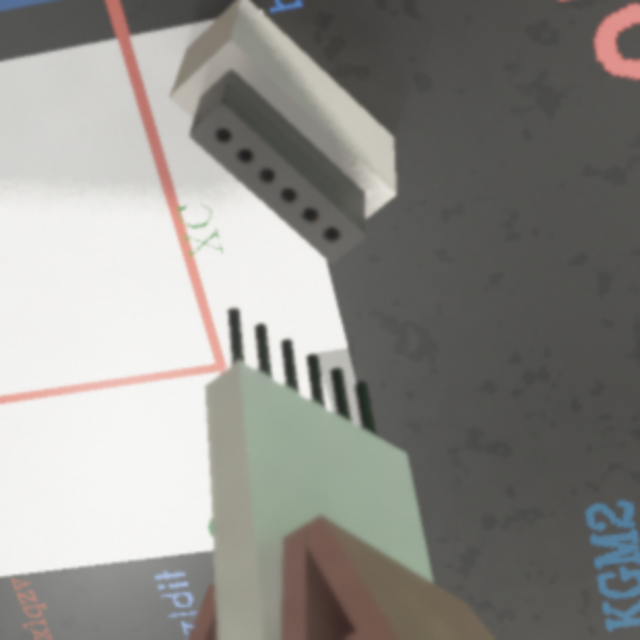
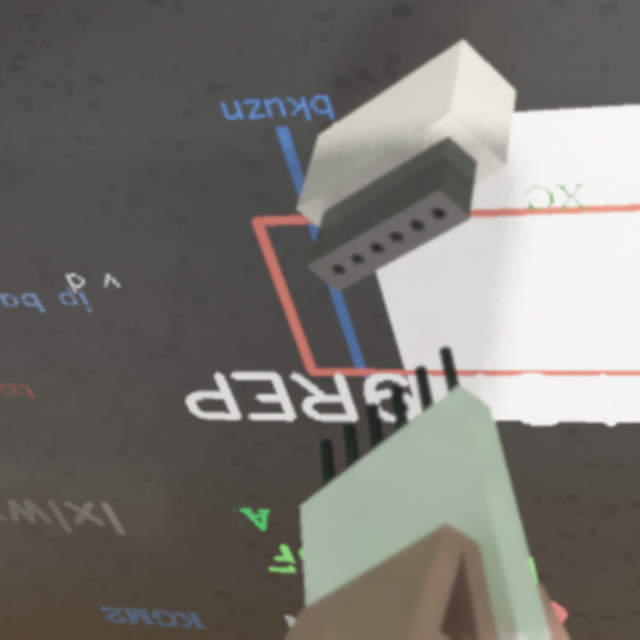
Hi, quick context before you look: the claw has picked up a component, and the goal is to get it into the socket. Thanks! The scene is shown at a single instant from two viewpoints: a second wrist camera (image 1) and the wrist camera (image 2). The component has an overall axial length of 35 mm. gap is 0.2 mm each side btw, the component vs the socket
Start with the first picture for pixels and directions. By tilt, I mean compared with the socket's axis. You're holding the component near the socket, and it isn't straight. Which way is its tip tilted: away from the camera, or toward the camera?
toward

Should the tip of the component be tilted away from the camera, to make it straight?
Yes

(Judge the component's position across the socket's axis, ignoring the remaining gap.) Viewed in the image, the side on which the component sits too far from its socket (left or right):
Right

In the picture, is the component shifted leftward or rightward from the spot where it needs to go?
It's shifted rightward.

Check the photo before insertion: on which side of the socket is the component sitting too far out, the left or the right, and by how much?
The right, 4.0 mm

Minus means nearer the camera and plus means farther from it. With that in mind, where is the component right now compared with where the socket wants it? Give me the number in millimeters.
+3.3 mm

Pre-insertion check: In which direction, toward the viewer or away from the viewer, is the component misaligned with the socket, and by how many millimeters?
Away from the viewer, 3.3 mm

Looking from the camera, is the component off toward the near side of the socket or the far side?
Far side

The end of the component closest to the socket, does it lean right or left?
It leans left.

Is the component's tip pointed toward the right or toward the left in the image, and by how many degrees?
Toward the left, 10°

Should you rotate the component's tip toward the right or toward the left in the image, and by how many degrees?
Toward the right, 10°
